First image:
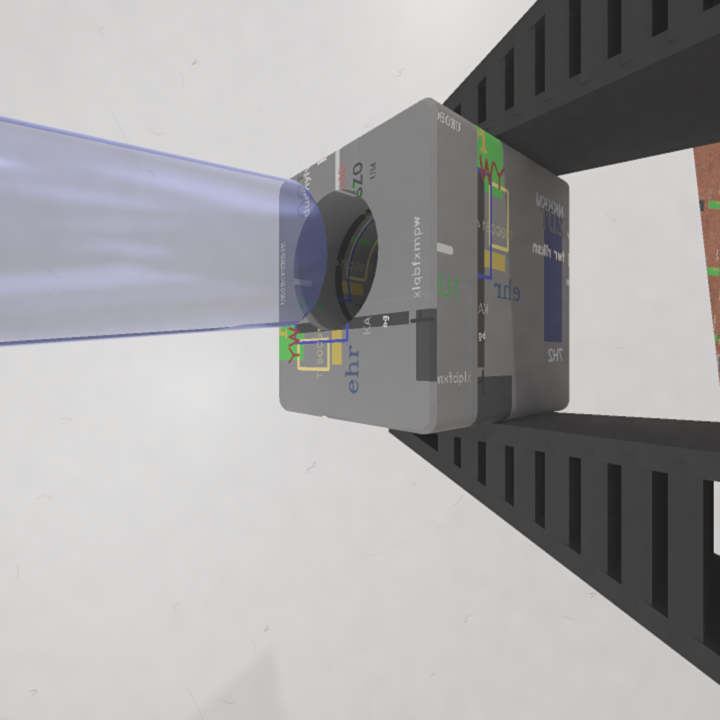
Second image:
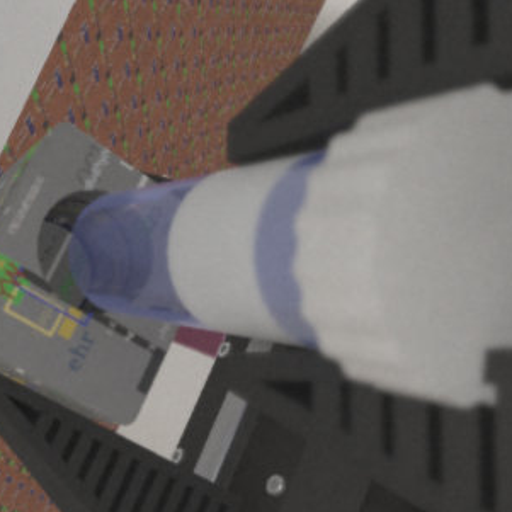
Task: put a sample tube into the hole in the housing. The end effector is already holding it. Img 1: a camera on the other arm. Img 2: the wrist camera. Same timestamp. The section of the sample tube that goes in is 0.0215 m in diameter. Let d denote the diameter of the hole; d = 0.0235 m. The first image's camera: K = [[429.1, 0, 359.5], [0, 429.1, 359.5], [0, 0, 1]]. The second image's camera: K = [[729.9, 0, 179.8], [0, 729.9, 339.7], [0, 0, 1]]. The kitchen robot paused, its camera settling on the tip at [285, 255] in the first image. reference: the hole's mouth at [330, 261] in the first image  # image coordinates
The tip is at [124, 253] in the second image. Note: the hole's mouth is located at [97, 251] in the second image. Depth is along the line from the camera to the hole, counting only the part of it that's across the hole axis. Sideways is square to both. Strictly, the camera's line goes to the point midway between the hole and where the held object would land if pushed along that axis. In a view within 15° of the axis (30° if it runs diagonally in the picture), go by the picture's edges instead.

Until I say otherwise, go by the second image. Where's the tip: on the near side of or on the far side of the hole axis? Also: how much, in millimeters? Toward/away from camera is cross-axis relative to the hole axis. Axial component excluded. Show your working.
The second image: tip at [124, 253], hole at [97, 251]
The first image: tip at [285, 255], hole at [330, 261]
Let g be the gap along the axis, d the offset away from the second image's camera, and s the offset downward in the second image
s ≈ 2.0 mm
In the second image it looks 4.3 mm out along the axis: 0.39 g + 0.92 d - 0.02 s = 4.3
In the first image it looks 6.9 mm out along the axis: 0.81 g - 0.25 d - 0.53 s = 6.9
Solving: g = 10.0 mm, d = 0.5 mm
=> 0.5 mm to the far side

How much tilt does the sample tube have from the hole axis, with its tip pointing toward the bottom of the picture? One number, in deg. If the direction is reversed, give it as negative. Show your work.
Tip at [124, 253]
50 mm back along its center line: [294, 252]
If it were straight, that would be at [295, 196]
The difference has a component of 52.1 px toward the bottom of the picture
At about 8.54 px/mm, that's 52.1 / 8.54 = 6.1 mm
Its rear end leans asin(6.1 / 50) = 7° that way, so its tip points toward the top of the picture
=> -7

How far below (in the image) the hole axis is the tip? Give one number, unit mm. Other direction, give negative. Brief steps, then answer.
Tip at [124, 253], hole at [97, 251]
Gap along the axis ≈ 9.9 mm
Pushed straight in, it lands at [103, 260]
Its miss has a component of 10.6 px toward the bottom of the picture
Scale that way ≈ 5.33 px/mm
Offset = 10.6 / 5.33 = 2.0 mm
=> 2.0
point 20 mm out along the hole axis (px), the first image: [216, 239]
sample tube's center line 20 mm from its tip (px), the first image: [146, 246]
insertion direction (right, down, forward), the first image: [0.75, 0.00, 0.66]
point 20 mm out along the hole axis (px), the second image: [142, 234]
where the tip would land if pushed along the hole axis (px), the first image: [337, 265]

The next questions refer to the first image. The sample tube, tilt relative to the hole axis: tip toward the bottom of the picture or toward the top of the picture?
up

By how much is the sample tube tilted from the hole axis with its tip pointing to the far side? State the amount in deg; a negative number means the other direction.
5
